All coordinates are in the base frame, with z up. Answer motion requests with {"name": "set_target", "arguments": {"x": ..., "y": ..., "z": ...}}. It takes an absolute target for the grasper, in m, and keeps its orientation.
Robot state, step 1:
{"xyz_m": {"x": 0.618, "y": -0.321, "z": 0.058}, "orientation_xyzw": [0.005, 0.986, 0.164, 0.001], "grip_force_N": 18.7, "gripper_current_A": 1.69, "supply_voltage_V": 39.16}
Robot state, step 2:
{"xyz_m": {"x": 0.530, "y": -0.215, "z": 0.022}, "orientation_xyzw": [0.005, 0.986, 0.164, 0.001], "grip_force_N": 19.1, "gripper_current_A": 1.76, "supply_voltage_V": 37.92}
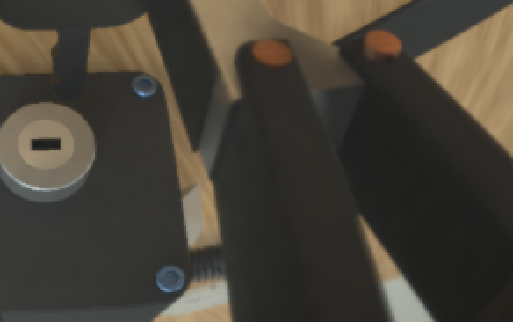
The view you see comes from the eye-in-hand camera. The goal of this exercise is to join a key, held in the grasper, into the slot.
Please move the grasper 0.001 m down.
{"name": "set_target", "arguments": {"x": 0.530, "y": -0.215, "z": 0.021}}
